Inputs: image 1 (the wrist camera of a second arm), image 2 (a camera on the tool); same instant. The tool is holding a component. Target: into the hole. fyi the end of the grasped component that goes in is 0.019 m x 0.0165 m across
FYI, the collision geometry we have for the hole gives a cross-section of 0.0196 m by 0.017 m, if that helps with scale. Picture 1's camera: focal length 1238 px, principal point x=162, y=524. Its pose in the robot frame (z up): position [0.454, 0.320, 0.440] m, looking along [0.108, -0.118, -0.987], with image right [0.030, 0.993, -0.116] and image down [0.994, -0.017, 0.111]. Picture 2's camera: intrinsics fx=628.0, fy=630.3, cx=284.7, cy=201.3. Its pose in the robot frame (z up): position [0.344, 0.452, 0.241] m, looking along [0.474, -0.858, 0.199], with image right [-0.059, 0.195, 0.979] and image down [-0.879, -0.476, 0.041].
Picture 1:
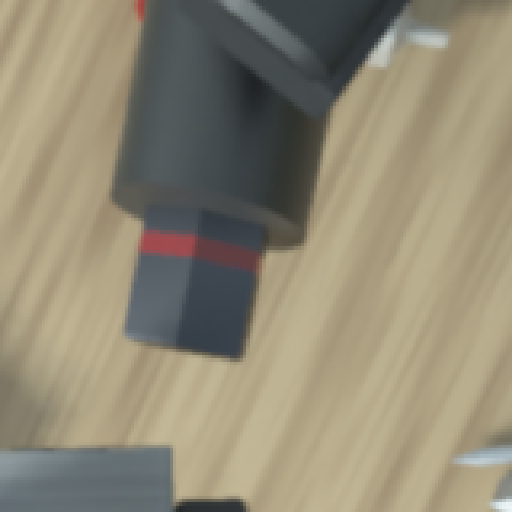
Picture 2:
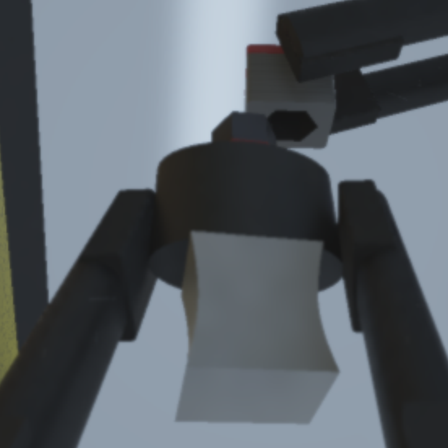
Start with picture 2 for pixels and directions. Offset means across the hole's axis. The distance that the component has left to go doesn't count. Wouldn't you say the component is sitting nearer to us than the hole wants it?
Yes
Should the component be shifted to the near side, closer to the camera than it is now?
No
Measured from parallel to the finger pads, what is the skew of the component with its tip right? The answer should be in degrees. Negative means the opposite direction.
-3
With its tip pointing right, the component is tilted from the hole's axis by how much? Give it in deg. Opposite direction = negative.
-2
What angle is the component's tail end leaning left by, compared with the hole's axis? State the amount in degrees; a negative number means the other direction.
-2
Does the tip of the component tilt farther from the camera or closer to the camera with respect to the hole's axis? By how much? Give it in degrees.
Farther, 12°
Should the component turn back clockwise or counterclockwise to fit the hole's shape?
counterclockwise
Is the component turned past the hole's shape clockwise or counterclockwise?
clockwise
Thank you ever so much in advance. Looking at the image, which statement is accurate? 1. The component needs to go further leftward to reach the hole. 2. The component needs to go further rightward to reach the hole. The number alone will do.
2
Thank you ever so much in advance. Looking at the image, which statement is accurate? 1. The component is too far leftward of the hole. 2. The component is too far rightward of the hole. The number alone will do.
1
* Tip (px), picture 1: x=184, y=350
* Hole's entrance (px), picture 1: x=74, y=448
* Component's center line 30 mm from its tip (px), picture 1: x=225, y=135
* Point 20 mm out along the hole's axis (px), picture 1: x=69, y=293
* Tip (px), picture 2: x=244, y=132
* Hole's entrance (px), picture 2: x=288, y=126
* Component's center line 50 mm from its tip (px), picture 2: x=249, y=275
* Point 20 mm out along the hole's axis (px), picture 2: x=290, y=179
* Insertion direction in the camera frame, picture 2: [-0.03, -0.88, 0.48]
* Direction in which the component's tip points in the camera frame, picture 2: [-0.07, -0.75, 0.66]
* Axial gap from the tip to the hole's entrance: 13.2 mm
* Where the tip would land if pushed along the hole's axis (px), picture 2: x=244, y=96
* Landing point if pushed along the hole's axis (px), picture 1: x=186, y=444
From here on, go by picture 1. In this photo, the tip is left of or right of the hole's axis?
Right
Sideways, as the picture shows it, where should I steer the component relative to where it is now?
Further left
